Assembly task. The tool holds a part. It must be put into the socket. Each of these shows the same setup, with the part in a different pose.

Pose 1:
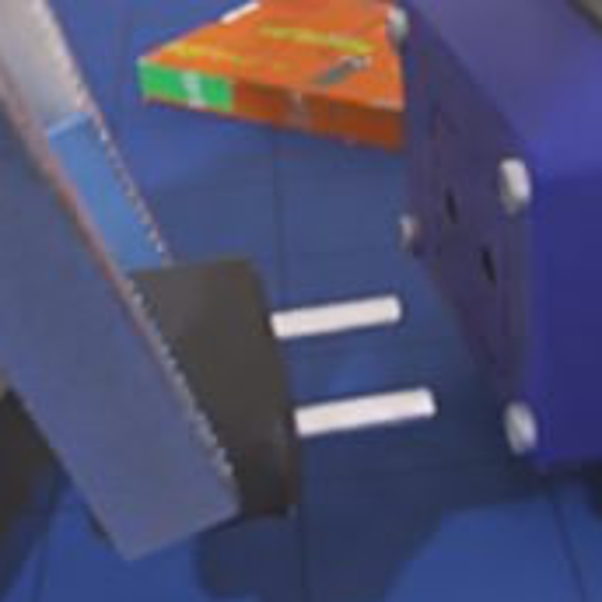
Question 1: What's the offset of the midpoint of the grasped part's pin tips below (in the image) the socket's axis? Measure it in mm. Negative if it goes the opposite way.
15.1

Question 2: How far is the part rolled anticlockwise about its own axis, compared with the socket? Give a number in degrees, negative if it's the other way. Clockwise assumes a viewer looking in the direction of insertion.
-13.3

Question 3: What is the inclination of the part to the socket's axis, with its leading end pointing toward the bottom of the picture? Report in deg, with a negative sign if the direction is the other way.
1.1

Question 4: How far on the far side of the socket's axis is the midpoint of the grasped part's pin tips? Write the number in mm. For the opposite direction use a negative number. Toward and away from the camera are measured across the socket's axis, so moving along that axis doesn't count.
-5.9

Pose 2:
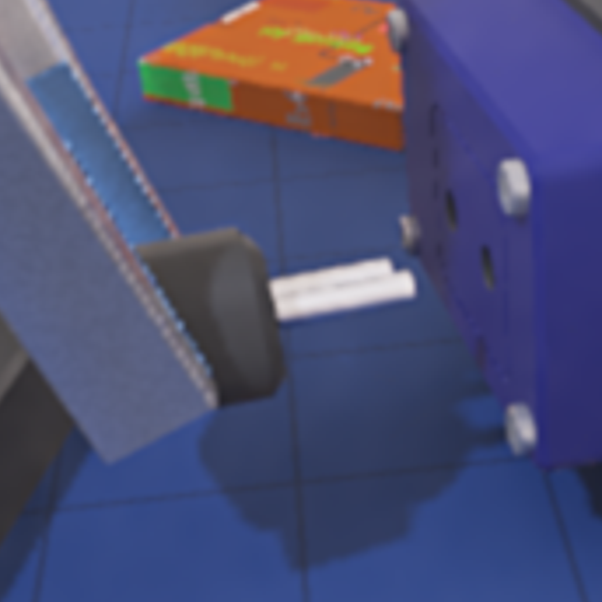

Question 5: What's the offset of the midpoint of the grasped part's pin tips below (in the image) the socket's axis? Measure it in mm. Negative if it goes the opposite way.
4.2

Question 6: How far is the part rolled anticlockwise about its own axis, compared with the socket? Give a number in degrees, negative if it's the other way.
22.0

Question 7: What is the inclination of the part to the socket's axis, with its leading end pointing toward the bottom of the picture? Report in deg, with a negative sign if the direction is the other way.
-1.1

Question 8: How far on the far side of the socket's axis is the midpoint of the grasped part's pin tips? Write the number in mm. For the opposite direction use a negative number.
-5.4

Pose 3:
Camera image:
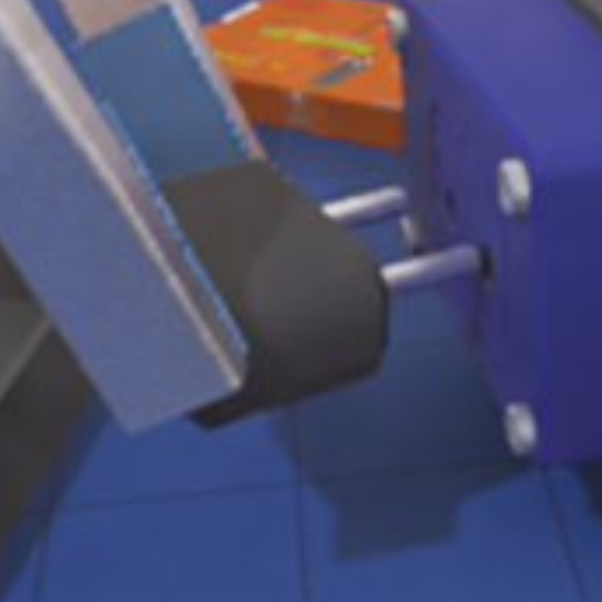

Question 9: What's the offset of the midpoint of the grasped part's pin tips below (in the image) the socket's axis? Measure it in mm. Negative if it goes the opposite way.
-2.0

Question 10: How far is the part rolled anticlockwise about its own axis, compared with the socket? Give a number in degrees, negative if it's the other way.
-5.2

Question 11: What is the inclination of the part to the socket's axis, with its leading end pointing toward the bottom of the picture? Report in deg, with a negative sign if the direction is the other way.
-5.5

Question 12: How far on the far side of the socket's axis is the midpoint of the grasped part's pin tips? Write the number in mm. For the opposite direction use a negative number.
0.8

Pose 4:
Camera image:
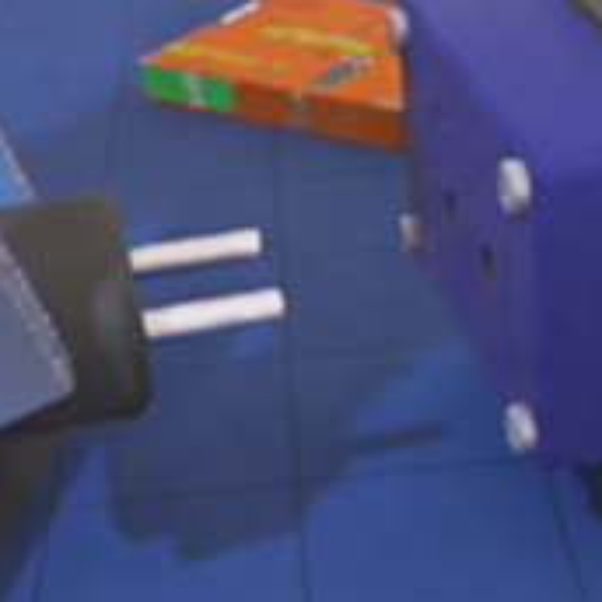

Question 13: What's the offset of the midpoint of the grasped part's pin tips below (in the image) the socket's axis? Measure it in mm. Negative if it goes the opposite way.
0.3

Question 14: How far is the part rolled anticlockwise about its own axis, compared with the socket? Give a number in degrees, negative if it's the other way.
0.0

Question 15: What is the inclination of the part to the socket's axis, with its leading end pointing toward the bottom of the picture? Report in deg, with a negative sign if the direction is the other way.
-0.1

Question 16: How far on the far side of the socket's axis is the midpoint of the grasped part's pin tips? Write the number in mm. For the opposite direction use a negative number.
-0.5

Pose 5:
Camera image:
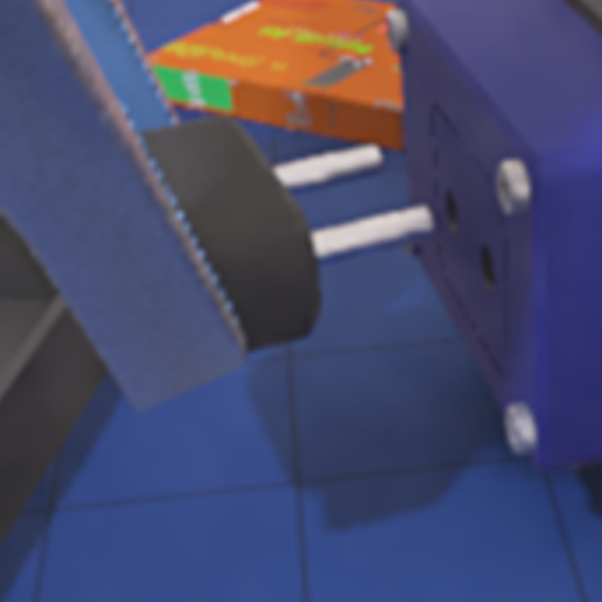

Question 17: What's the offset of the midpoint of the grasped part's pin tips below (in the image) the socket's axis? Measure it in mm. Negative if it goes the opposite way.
-8.4

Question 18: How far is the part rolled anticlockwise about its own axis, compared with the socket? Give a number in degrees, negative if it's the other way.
-6.0

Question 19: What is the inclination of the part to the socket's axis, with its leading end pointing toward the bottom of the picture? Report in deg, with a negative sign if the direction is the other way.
-4.3

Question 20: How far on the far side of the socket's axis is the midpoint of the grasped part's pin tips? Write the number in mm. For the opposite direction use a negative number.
1.1

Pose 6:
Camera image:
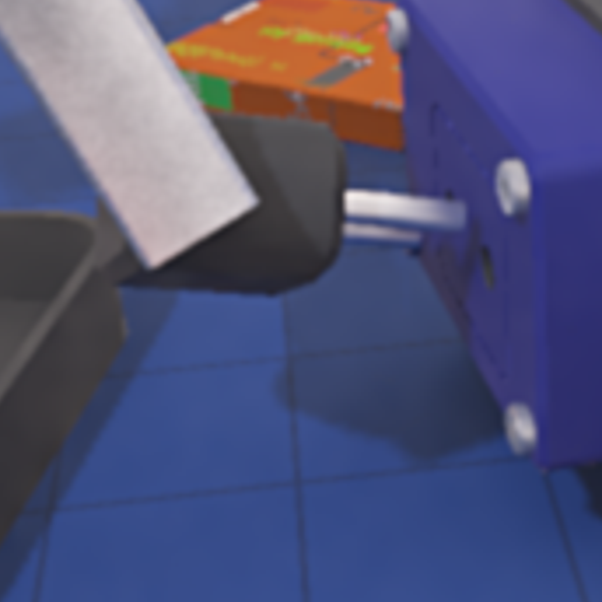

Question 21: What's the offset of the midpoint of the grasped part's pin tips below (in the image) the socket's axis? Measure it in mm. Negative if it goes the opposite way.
-2.3

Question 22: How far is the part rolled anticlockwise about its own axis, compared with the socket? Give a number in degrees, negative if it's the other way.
32.0

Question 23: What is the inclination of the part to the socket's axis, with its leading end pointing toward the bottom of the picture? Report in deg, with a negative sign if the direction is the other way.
13.3

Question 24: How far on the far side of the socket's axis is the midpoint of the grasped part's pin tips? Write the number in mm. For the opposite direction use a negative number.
-0.4

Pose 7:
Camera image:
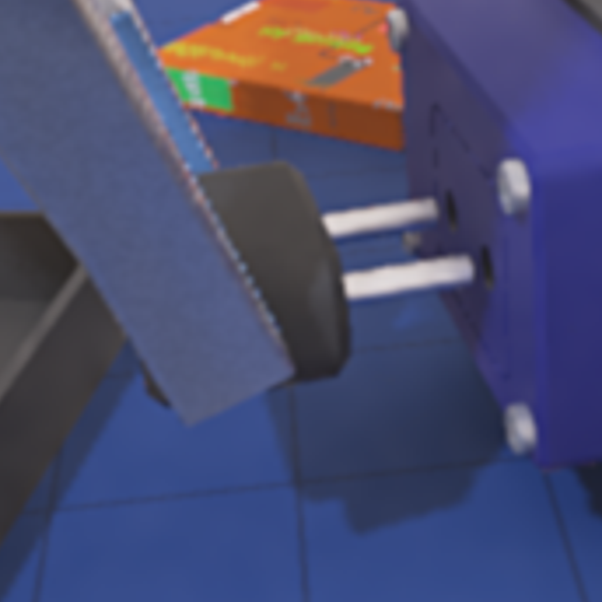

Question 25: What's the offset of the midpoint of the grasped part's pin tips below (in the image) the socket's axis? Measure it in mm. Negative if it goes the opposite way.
0.0

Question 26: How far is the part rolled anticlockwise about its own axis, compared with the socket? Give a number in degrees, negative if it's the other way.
0.0

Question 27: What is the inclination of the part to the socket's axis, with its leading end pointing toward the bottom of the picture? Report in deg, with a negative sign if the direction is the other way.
0.0

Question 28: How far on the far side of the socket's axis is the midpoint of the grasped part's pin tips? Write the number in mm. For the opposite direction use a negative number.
0.0
